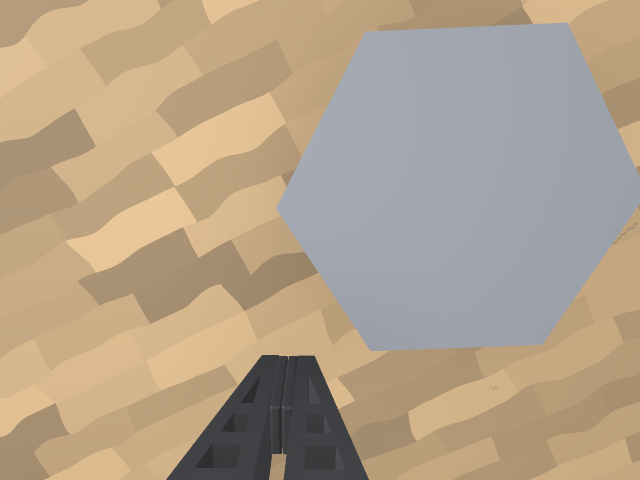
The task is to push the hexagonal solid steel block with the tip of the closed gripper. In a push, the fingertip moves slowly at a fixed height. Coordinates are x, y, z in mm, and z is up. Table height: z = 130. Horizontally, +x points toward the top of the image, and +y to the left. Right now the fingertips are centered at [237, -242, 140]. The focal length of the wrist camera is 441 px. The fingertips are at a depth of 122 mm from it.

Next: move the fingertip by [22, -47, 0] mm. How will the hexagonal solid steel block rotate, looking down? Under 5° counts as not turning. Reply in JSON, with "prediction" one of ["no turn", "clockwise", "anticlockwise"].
{"prediction": "anticlockwise"}

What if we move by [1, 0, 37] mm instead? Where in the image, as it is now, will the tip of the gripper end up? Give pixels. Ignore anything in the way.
[274, 470]

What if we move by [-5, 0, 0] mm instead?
[288, 392]
